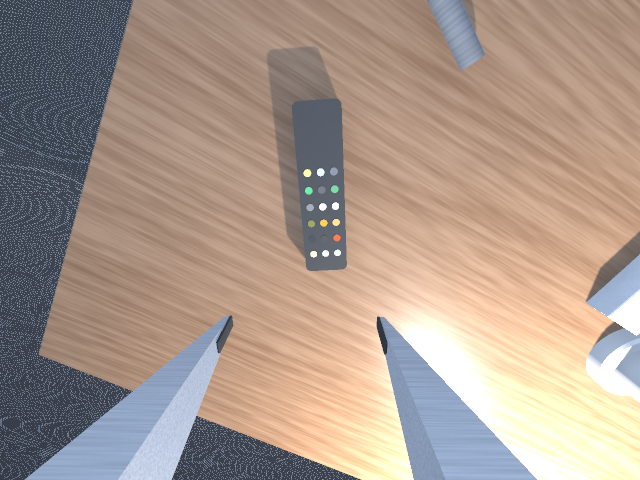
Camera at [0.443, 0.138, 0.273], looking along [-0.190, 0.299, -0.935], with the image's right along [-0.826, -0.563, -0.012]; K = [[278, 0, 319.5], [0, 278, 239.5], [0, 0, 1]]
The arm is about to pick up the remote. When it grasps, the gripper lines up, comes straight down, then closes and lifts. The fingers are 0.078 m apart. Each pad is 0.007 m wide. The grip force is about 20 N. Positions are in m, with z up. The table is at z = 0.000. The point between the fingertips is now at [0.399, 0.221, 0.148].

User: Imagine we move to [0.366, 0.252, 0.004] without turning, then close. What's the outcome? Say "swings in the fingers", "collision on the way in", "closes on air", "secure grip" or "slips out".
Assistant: closes on air

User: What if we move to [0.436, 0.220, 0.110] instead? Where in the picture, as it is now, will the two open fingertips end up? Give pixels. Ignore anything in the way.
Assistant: [200, 254] and [321, 255]

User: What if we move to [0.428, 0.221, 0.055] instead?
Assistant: [235, 233] and [329, 233]
